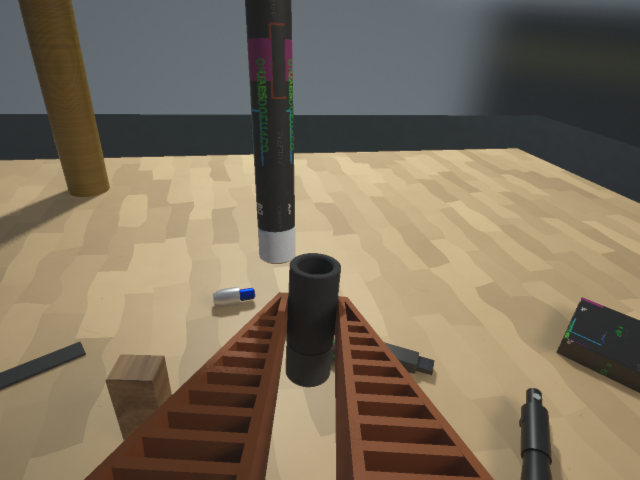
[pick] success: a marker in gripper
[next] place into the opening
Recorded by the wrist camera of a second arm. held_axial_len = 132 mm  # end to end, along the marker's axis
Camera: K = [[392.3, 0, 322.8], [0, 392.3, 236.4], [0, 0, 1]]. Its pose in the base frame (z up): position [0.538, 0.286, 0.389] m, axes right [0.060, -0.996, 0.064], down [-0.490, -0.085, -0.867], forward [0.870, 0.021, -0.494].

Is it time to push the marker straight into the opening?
Not yet. Tilt the marker's rear end 3° right and 2° to the near side, pivoting on its leading end. Shift the marker 15.0 mm right and 4.1 mm to the far side. Then push it straight in.
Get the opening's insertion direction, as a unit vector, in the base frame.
[-0.08, 0.00, -1.00]
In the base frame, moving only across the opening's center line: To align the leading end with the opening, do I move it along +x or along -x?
+x
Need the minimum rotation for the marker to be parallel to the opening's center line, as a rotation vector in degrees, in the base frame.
[3, -2, 0]
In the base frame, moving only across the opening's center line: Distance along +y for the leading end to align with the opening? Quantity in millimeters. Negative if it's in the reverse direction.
-14.5
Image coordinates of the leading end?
(277, 257)
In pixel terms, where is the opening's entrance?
(315, 264)
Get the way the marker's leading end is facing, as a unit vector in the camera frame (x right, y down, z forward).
[-0.01, 0.92, 0.39]
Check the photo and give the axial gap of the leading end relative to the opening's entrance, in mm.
4.7 mm
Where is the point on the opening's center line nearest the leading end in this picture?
(316, 254)
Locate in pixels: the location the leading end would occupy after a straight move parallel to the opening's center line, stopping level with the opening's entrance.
(277, 267)
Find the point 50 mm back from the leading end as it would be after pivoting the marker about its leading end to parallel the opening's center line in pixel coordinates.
(280, 124)
